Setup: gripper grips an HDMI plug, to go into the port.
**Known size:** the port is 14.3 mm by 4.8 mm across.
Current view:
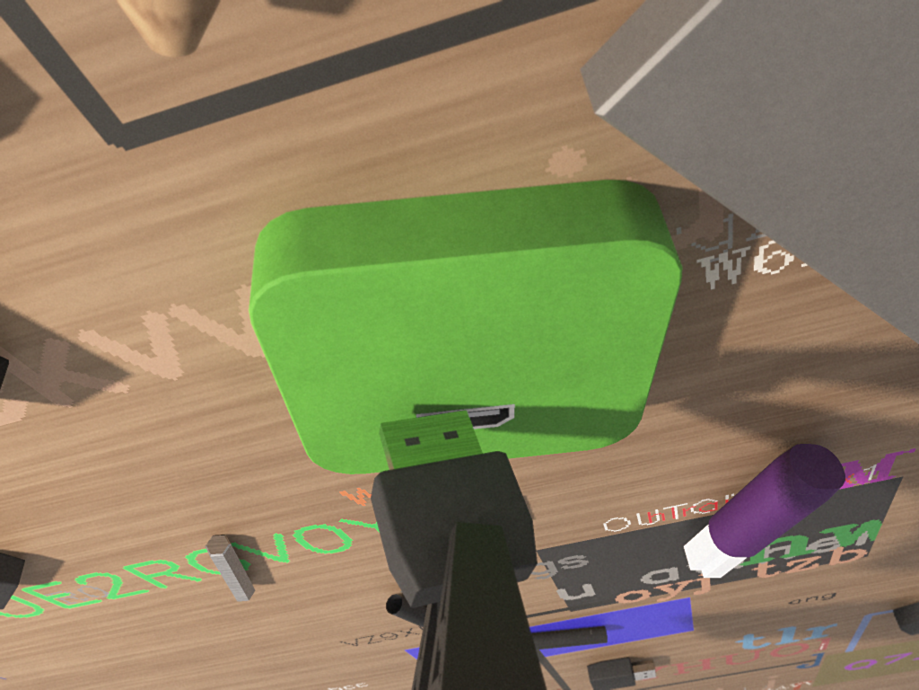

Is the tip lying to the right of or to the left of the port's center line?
Left

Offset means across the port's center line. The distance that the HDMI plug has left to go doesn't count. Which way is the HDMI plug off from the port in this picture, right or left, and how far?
Left, 7 mm

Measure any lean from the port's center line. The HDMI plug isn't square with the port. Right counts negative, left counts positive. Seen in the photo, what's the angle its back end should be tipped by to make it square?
12°

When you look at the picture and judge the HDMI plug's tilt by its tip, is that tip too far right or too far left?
The tip is too far left.

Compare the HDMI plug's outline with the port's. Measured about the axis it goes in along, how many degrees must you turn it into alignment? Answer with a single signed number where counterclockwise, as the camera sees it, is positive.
+14 degrees

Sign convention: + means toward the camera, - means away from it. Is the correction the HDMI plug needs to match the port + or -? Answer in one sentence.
The correction is -.

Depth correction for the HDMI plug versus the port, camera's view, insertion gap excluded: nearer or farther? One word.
farther
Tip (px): [422, 423]
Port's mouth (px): [466, 419]
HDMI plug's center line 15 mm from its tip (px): [449, 507]
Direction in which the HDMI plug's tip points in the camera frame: [-0.30, -0.76, 0.57]
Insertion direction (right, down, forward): [-0.10, -0.79, 0.60]
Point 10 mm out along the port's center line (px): [472, 473]
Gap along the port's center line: 3 mm
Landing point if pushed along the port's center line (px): [421, 410]
